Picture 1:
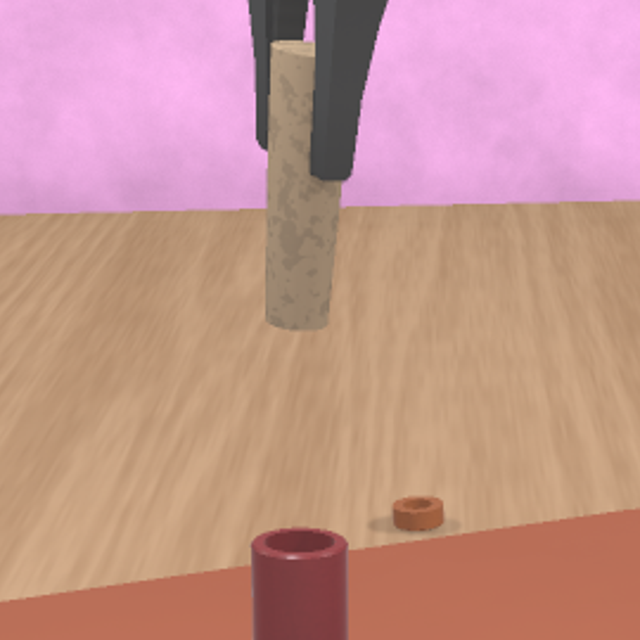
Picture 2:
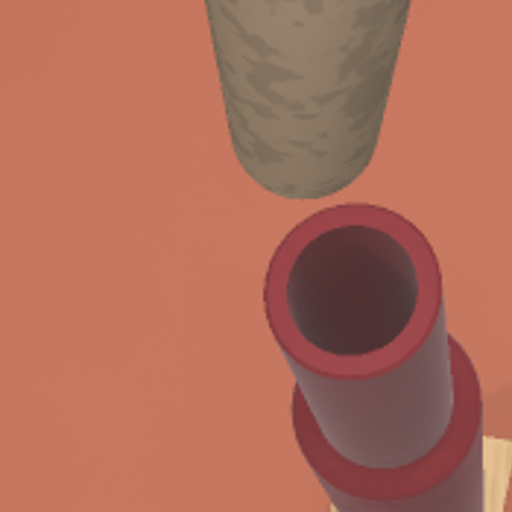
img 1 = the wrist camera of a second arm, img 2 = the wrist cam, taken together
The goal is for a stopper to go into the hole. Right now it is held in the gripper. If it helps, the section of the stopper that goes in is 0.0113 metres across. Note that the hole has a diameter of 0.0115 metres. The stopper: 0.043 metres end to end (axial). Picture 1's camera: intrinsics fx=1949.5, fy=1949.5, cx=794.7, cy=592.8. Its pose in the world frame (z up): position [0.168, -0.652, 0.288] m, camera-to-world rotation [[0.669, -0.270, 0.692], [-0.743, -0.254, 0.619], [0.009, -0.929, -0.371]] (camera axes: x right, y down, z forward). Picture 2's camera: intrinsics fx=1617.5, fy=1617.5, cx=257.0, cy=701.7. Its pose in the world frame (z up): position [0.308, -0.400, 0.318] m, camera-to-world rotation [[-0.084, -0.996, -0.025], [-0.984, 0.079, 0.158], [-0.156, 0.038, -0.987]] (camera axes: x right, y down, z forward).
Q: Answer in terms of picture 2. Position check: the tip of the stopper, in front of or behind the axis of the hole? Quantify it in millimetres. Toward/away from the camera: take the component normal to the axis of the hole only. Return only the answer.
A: 0.0 mm
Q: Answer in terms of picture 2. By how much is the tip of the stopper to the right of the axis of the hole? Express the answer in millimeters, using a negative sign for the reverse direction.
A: 0.0
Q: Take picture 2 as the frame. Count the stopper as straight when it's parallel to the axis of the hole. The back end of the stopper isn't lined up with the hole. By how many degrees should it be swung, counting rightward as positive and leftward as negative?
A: -7°
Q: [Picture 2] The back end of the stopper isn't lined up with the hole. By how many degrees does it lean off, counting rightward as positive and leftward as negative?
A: +7°
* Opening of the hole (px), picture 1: (299, 541)
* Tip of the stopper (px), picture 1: (296, 321)
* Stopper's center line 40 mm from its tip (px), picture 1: (311, 68)
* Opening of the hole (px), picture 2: (351, 290)
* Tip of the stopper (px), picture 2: (304, 126)
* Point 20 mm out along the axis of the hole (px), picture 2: (329, 214)
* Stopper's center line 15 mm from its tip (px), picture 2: (307, 18)
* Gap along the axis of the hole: 37.1 mm
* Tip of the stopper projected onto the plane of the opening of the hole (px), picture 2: (352, 289)
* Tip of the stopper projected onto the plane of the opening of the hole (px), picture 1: (299, 541)
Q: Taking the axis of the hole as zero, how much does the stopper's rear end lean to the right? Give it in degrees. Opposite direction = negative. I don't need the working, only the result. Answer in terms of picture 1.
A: 4
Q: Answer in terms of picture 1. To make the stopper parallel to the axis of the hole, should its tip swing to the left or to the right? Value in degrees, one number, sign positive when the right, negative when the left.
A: 4
